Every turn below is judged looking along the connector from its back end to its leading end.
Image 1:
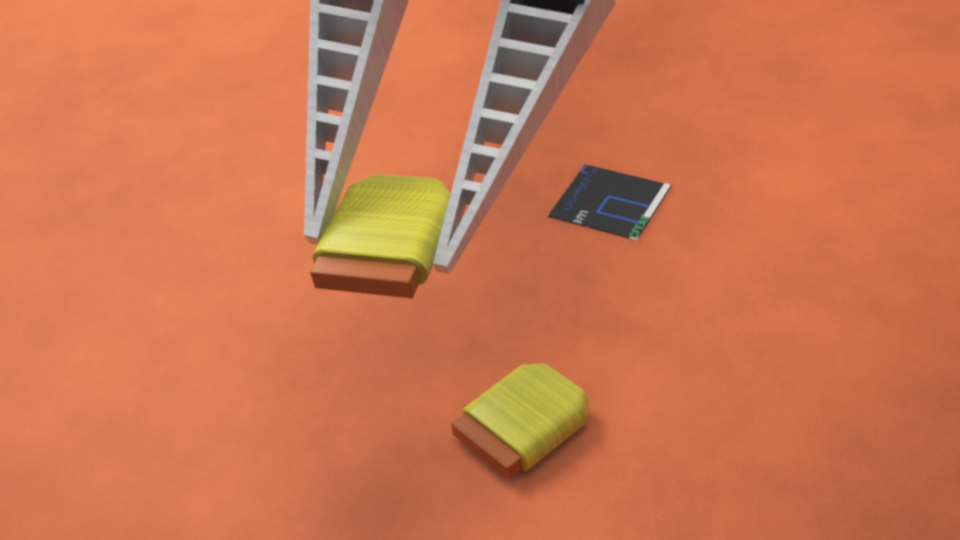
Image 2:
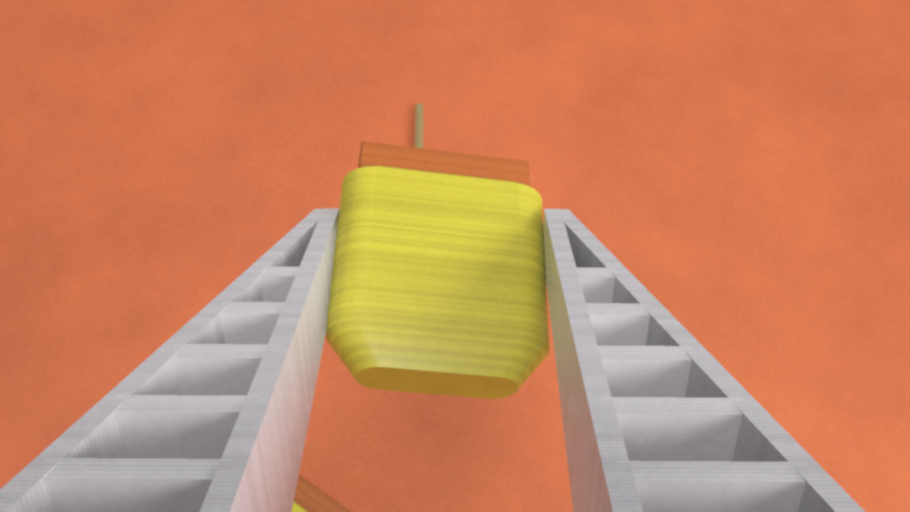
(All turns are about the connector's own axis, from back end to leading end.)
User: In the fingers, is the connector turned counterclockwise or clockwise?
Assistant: clockwise
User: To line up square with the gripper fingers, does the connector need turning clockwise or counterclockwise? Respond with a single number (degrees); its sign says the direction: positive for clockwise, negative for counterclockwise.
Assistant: -10
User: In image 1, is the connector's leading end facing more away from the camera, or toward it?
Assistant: toward
